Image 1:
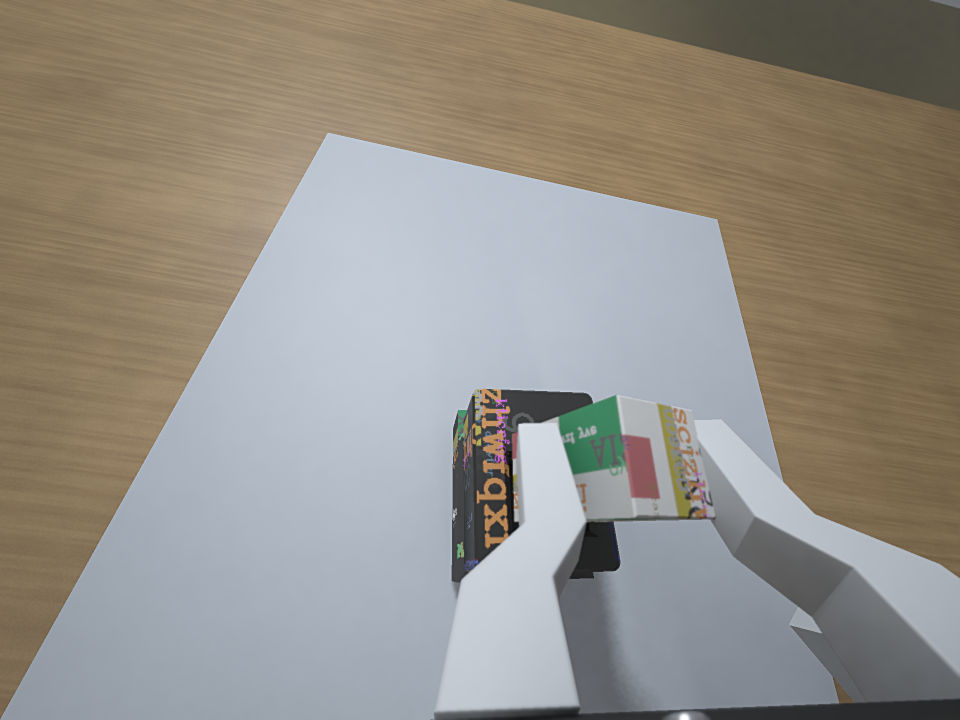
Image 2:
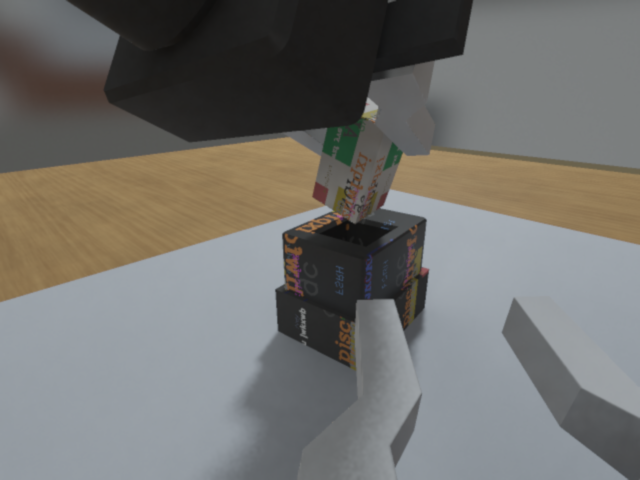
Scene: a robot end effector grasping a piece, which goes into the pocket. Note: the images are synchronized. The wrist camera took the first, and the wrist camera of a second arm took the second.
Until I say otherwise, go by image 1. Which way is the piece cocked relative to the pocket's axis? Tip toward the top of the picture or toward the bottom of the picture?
up

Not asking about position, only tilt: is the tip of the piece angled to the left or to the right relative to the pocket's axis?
left

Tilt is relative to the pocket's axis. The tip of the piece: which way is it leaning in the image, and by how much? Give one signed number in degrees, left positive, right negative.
19°

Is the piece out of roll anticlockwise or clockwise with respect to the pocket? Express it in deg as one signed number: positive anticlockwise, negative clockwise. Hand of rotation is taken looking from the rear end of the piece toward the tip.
0
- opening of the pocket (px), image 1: [549, 488]
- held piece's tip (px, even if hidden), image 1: [546, 478]
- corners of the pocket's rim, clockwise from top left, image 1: [509, 449], [580, 450], [592, 530], [513, 531]
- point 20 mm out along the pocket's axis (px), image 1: [570, 475]
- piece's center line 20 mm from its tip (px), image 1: [591, 470]
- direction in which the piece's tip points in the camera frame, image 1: [-0.46, 0.35, 0.81]
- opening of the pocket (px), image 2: [355, 228]
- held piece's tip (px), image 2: [348, 202]
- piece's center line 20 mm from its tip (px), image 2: [359, 163]
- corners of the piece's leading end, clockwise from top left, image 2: [313, 198], [343, 183], [382, 206], [354, 223]
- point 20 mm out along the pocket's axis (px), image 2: [356, 187]
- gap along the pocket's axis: 12.1 mm
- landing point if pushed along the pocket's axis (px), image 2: [347, 226]
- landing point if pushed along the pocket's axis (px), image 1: [535, 486]

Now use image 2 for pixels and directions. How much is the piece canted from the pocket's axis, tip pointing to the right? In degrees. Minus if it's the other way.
-13

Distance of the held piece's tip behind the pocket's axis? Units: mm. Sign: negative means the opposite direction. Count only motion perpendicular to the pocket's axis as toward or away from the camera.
3.2

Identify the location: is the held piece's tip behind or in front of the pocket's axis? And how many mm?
3.2 mm behind

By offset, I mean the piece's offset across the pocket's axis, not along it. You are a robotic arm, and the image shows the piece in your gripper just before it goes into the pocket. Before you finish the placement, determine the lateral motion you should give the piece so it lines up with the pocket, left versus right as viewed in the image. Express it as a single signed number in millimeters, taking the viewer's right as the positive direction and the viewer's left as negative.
+3.4 mm

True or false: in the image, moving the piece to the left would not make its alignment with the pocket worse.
False
